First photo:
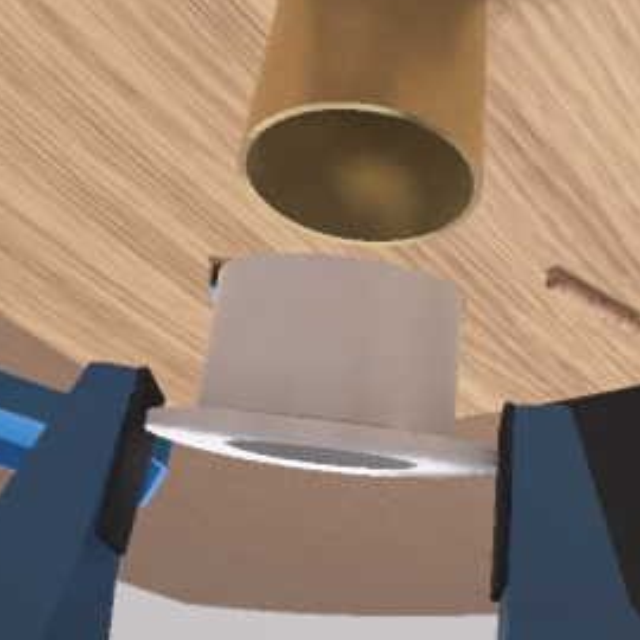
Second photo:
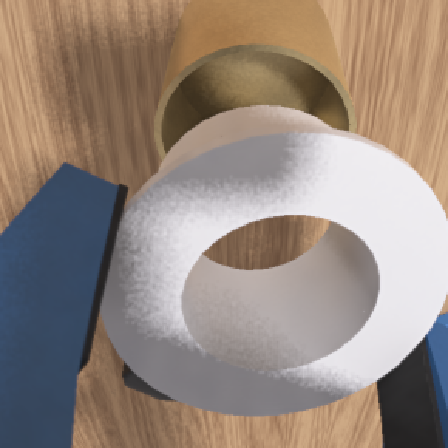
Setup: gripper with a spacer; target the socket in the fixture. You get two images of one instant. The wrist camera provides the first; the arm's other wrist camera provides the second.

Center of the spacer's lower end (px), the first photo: [340, 292]
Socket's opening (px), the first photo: [358, 181]
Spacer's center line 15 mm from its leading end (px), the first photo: [327, 401]
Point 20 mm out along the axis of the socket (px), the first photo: [341, 302]
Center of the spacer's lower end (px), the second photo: [258, 205]
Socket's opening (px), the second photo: [255, 136]
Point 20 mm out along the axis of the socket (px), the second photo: [257, 211]
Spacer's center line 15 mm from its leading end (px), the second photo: [273, 264]
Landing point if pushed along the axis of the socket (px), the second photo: [256, 136]
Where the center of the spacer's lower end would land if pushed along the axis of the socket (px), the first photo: [356, 181]
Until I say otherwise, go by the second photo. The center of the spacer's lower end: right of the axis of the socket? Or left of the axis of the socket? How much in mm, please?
0.2 mm right
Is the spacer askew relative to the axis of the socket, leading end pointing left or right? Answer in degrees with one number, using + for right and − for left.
-7
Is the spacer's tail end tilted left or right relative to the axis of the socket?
Right
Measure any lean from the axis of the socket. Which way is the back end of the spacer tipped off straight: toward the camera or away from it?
The back end is tipped toward the camera.
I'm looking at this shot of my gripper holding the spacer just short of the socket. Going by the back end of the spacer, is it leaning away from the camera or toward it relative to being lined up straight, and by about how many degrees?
Toward the camera, 10°
